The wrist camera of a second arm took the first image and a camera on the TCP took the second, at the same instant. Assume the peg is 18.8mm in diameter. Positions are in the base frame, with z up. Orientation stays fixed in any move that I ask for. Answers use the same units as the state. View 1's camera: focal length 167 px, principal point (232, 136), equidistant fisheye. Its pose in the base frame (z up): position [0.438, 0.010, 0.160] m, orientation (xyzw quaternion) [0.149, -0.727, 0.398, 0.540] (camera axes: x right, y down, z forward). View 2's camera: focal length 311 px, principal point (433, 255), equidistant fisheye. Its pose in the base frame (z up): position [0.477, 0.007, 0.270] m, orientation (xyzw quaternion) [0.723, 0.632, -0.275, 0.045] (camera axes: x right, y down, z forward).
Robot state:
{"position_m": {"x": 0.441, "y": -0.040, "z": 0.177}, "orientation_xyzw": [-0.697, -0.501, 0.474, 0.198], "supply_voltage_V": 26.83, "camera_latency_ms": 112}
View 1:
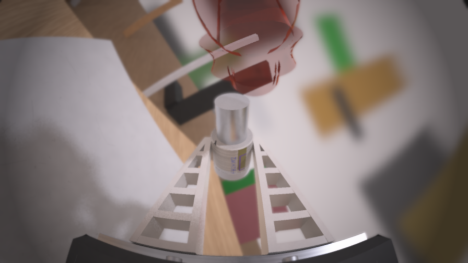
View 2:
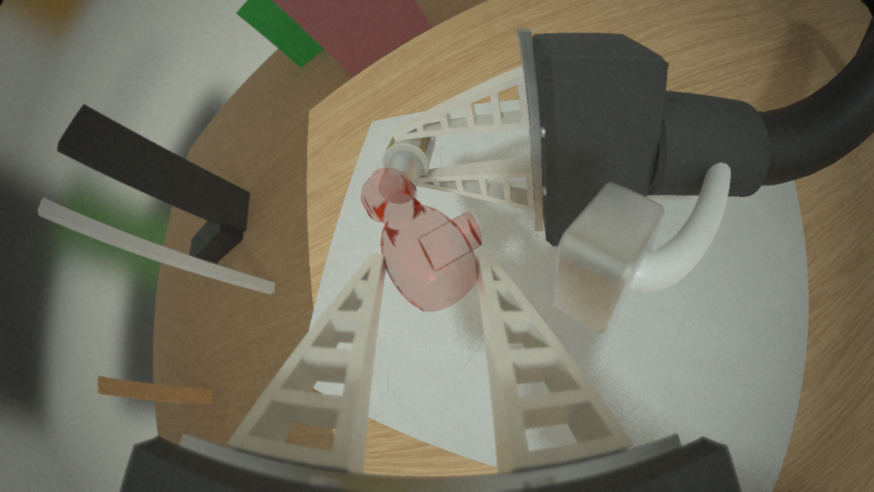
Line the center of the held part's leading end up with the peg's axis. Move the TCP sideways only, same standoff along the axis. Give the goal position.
{"x": 0.445, "y": -0.044, "z": 0.168}
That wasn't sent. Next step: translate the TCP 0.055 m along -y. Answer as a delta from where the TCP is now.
{"x": 0.000, "y": -0.055, "z": 0.000}
